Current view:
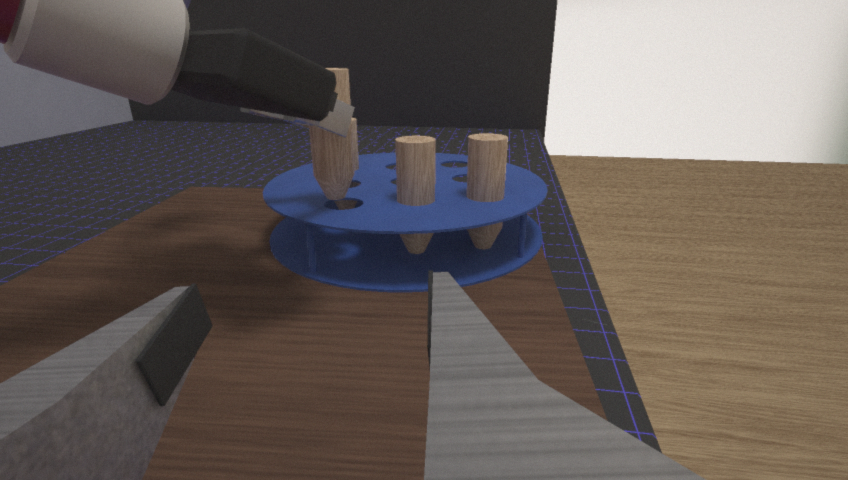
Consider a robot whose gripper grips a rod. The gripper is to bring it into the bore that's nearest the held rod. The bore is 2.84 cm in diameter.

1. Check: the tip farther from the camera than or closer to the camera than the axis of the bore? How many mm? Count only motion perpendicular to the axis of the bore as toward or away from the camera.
Unclear from this view: somewhere between 9 mm closer and 1 mm farther. I'd look again from closer, or from another side.

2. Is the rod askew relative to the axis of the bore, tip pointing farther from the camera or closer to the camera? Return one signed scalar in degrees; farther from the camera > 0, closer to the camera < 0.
0

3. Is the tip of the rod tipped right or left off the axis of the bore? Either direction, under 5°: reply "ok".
ok

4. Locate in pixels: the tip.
(336, 197)

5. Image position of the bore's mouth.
(343, 203)

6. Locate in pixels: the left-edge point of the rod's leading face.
(326, 197)

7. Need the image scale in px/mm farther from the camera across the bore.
0.4

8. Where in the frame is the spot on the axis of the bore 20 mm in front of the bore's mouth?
(341, 176)

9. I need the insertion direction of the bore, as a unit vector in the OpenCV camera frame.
[0.00, 0.92, 0.38]

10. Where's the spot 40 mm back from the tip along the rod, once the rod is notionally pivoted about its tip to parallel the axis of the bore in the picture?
(331, 140)

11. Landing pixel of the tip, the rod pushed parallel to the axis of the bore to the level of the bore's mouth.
(336, 205)
